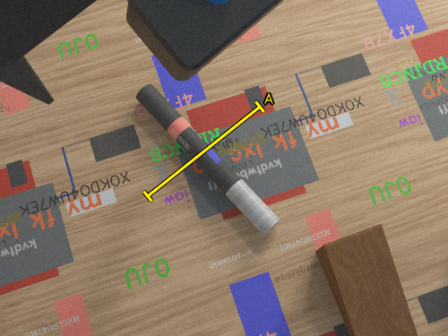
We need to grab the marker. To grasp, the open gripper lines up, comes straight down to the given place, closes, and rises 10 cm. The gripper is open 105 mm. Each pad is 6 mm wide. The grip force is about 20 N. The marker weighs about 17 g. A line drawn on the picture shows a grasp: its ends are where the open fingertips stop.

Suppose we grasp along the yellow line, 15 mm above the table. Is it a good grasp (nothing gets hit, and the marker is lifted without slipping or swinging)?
No.
